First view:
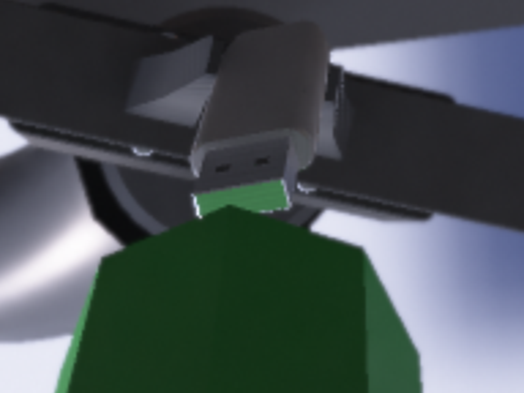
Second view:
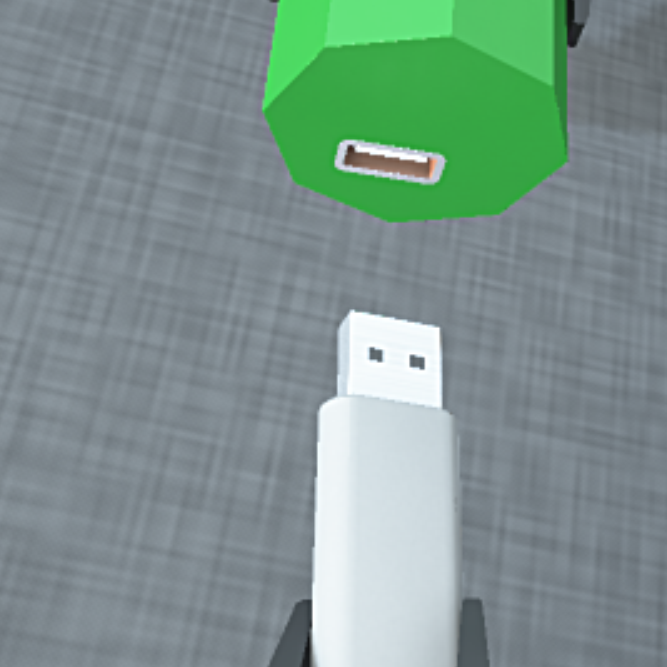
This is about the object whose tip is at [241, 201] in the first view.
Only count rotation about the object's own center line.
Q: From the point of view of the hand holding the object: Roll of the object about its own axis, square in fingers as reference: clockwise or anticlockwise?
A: clockwise
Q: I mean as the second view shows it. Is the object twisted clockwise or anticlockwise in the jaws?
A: clockwise
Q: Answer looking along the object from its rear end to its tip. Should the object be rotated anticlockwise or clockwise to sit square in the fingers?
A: anticlockwise
